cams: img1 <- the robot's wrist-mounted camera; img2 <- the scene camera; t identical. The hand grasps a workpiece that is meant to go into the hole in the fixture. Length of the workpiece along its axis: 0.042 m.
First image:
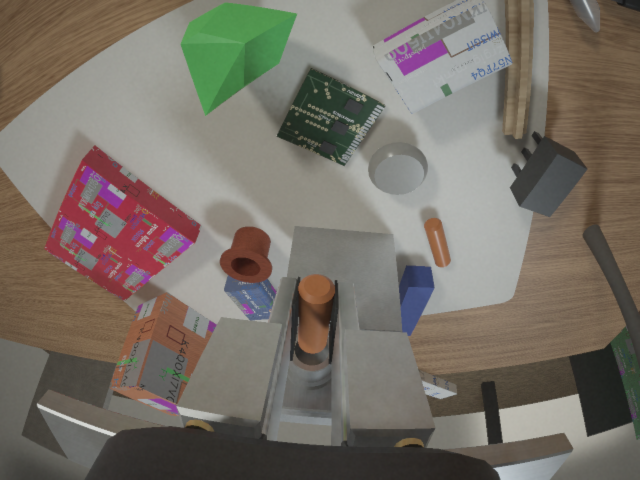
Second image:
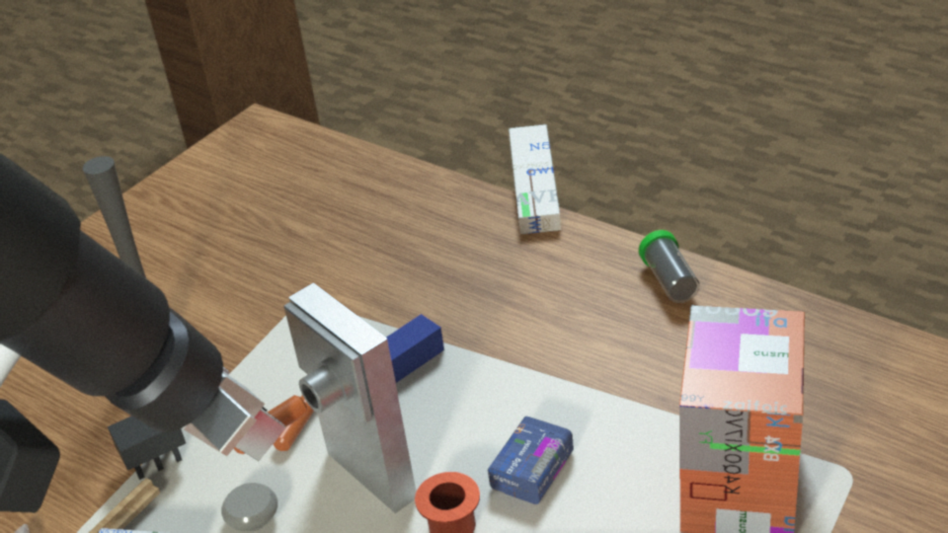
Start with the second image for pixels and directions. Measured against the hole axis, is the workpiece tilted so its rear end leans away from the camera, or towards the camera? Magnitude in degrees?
0°
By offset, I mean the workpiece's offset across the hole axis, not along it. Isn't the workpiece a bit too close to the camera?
No
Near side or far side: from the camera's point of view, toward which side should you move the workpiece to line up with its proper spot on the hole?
Near side
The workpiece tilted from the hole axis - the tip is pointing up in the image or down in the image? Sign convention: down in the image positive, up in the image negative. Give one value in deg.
0
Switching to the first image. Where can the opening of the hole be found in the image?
(311, 349)
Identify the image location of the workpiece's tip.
(312, 342)
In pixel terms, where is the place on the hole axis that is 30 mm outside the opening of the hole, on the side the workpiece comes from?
(314, 315)
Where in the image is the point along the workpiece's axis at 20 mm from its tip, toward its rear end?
(314, 319)
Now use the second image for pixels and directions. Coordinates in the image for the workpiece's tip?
(302, 403)
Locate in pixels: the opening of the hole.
(310, 396)
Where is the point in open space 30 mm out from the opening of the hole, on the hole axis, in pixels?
(262, 426)
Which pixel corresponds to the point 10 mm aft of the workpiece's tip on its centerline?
(286, 413)
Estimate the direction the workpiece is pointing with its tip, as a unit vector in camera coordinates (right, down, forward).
[0.75, -0.47, 0.46]
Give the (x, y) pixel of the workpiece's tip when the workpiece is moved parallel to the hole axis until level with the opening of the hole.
(310, 398)
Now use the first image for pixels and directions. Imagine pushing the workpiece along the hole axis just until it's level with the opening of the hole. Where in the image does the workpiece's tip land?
(311, 347)
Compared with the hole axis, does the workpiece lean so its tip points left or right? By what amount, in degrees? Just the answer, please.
0°
